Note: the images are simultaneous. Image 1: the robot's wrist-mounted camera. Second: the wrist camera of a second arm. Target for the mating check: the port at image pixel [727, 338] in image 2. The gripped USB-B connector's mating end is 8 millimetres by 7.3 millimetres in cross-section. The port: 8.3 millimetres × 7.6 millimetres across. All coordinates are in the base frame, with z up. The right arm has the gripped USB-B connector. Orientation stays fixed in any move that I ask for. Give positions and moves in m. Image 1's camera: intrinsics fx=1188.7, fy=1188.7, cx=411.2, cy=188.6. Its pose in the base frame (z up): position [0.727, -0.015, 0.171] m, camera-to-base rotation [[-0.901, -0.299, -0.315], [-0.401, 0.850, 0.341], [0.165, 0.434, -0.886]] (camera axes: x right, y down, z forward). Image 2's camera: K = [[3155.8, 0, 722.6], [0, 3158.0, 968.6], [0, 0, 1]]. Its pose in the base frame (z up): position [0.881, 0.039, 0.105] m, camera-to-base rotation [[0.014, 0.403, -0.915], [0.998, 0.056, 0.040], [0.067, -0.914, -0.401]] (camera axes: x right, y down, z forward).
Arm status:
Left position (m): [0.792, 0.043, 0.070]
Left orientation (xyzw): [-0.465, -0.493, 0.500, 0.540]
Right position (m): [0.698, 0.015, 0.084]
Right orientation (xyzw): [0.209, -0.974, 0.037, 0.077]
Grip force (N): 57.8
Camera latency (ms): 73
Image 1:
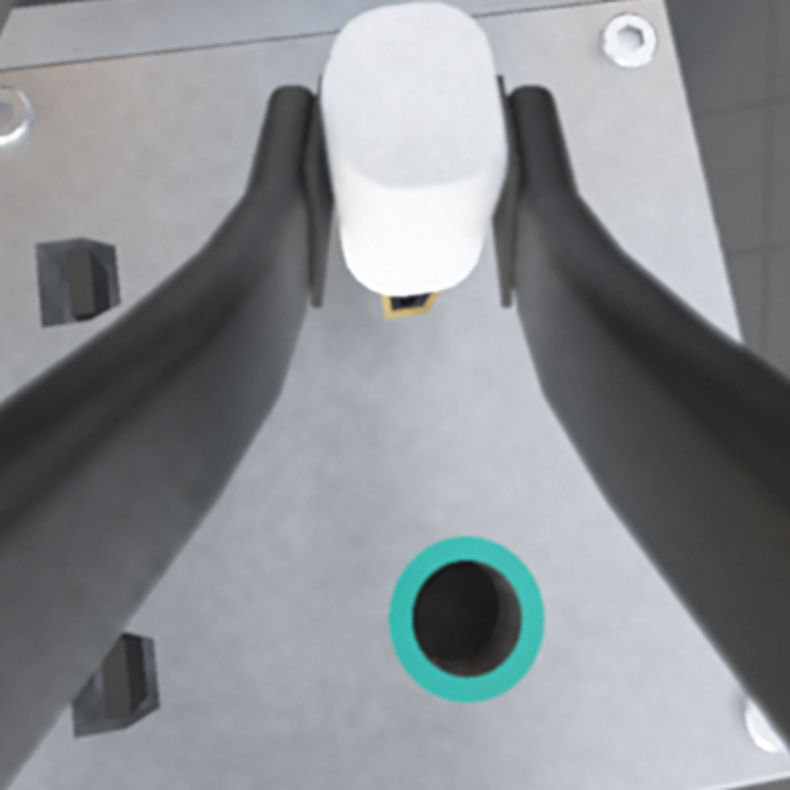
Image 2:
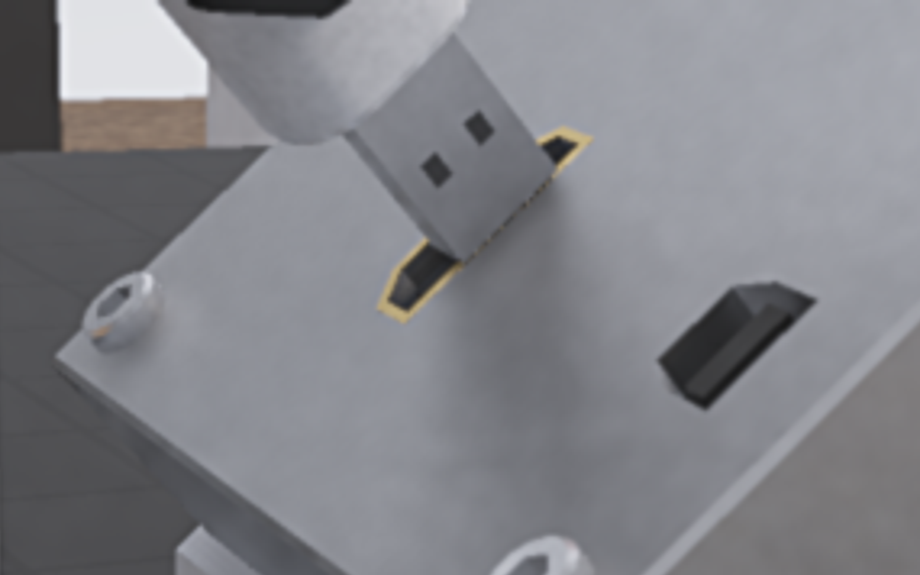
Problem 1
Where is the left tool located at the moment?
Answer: [0.792, 0.043, 0.070]

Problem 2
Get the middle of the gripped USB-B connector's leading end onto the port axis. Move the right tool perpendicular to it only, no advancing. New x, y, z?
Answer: [0.726, 0.029, 0.083]

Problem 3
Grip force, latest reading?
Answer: 57.8 N
